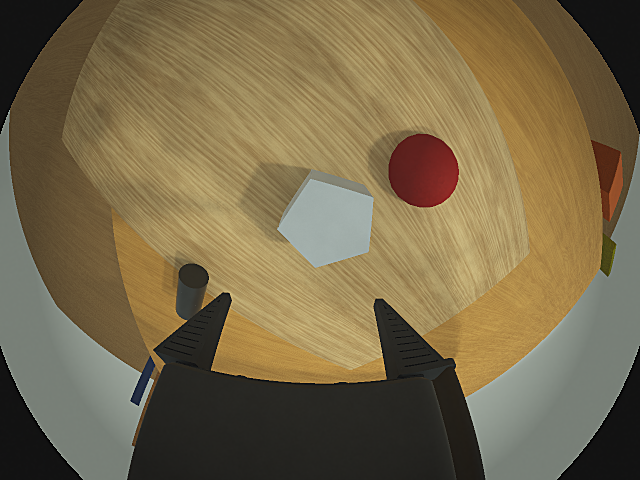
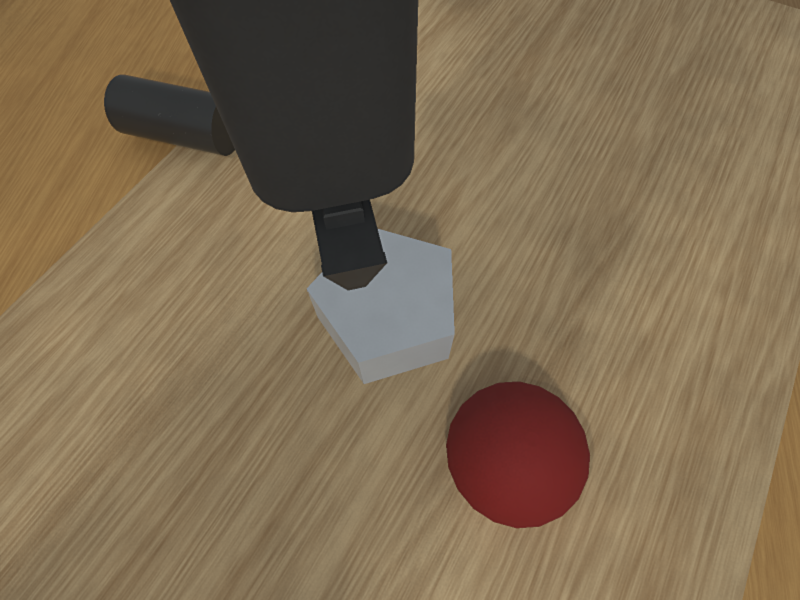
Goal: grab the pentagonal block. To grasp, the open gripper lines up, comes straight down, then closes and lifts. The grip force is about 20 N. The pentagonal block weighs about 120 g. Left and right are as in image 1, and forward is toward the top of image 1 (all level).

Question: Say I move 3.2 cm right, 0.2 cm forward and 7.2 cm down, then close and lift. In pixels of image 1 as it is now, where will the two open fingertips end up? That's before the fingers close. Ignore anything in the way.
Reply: (295, 233) and (391, 237)

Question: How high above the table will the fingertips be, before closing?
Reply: 2.4 cm

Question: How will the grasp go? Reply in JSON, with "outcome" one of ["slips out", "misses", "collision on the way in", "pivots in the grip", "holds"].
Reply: {"outcome": "collision on the way in"}

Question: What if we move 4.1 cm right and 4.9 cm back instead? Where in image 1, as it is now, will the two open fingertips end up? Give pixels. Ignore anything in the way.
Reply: (304, 345) and (413, 340)

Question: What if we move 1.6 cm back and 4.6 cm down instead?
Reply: (254, 269) and (359, 273)
